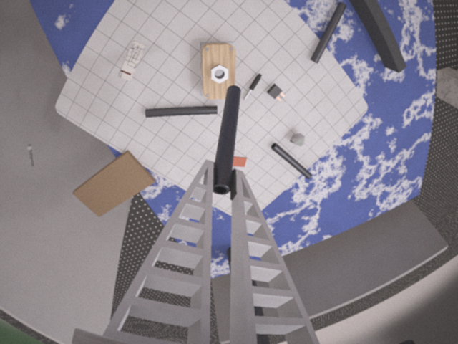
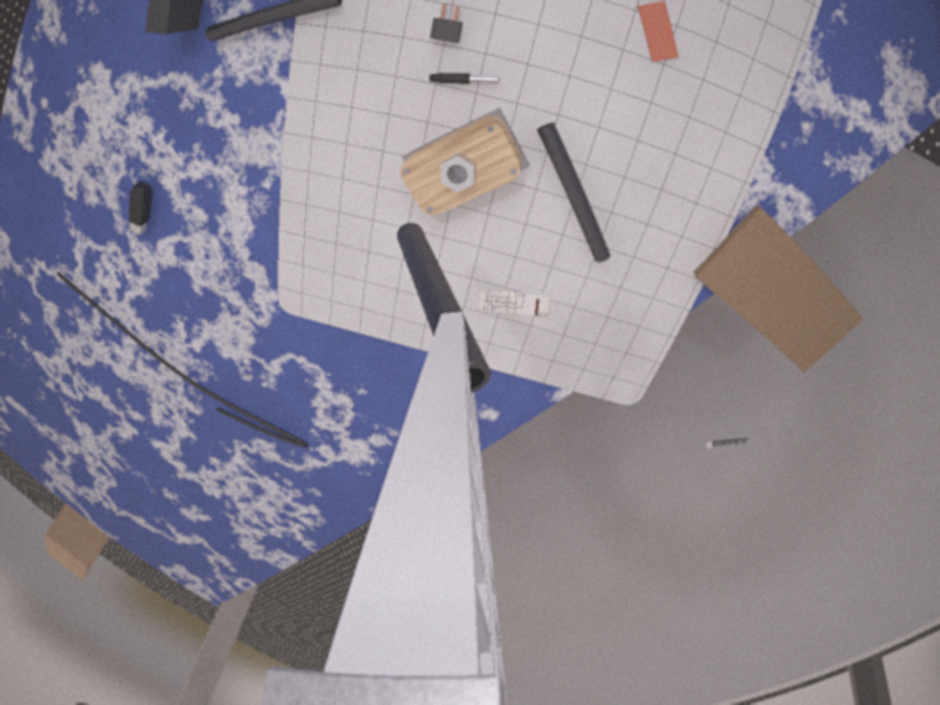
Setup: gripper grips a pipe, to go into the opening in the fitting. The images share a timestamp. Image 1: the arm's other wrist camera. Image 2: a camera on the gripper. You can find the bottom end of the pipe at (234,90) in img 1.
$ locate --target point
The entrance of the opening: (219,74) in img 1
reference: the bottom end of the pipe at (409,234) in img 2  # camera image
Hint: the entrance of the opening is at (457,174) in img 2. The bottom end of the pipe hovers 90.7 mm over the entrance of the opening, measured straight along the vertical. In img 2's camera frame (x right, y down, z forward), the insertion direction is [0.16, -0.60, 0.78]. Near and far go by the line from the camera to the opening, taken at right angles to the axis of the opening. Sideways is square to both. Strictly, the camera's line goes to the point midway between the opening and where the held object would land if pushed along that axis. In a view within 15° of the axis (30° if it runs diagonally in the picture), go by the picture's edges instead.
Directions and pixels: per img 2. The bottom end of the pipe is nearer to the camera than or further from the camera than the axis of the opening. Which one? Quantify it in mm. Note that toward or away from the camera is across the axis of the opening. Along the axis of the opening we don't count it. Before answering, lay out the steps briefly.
Img 2: tip at (409,234), opening at (457,174)
Img 1: tip at (234,90), opening at (219,74)
Let g be the gap along the axis, d the offset away from img 2's camera, and s the offset to the right in img 2
s ≈ -4.4 mm
In img 2 it looks 33.6 mm out along the axis: 0.34 g + 0.94 d + 0.02 s = 33.6
In img 1 it looks 18.5 mm out along the axis: 0.24 g - 0.97 d + 0.07 s = 18.5
Solving: g = 90.7 mm, d = 3.0 mm
=> Further, 3.0 mm

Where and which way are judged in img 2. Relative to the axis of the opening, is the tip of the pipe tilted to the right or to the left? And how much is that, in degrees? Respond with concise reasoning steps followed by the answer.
Tip at (409,234)
50 mm back along its center line: (434,292)
If it were straight, that would be at (375,290)
The difference has a component of 51.3 px to the right
At about 2.75 px/mm, that's 51.3 / 2.75 = 18.7 mm
Its rear end leans asin(18.7 / 50) = 22° that way, so its tip points to the left
=> Left, 22 degrees

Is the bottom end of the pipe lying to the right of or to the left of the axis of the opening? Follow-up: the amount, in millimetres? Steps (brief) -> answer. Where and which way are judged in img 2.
Tip at (409,234), opening at (457,174)
Gap along the axis ≈ 90.7 mm
Pushed straight in, it lands at (448,174)
Its miss has a component of 7.4 px to the left
Scale that way ≈ 1.67 px/mm
Offset = 7.4 / 1.67 = 4.4 mm
=> Left, 4.4 mm

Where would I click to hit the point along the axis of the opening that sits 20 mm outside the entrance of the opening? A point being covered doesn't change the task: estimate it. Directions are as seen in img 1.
(221,77)

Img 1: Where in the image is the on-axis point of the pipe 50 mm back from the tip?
(228,131)

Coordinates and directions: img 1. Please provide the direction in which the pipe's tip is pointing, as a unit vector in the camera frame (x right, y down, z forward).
[0.10, -0.82, 0.56]

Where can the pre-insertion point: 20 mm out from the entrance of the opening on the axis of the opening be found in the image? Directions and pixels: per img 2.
(451,184)

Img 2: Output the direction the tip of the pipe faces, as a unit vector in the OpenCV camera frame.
[-0.27, -0.61, 0.74]

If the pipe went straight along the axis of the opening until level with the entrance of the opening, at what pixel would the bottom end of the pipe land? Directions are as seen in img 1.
(221,70)

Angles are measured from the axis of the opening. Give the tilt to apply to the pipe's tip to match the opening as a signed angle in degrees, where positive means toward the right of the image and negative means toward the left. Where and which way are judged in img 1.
-13°

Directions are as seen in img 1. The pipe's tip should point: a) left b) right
a
